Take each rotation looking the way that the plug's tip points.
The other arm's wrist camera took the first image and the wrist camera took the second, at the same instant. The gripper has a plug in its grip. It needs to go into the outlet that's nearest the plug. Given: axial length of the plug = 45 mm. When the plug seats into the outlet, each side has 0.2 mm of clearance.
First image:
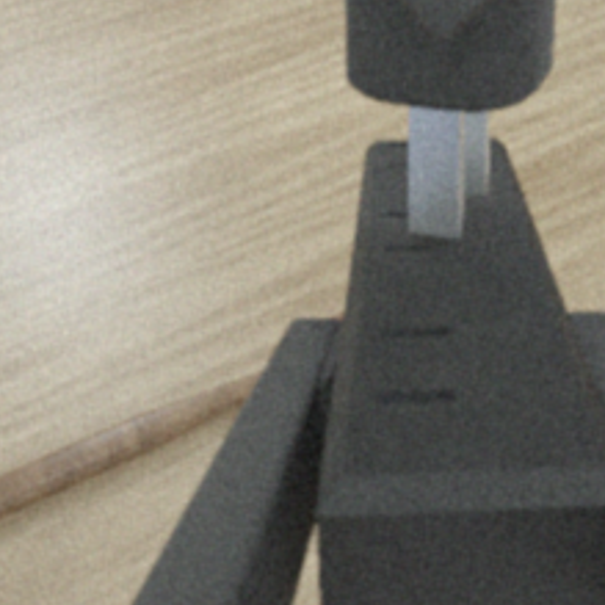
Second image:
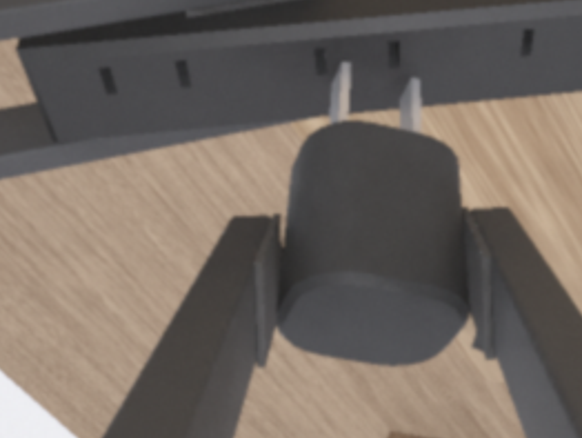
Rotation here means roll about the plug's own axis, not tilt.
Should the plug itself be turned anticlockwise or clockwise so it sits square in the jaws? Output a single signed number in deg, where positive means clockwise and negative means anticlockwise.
-19

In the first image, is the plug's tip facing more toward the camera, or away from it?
Away

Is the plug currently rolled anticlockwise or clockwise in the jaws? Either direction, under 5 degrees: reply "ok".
Clockwise

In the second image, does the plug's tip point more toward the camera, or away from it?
Away
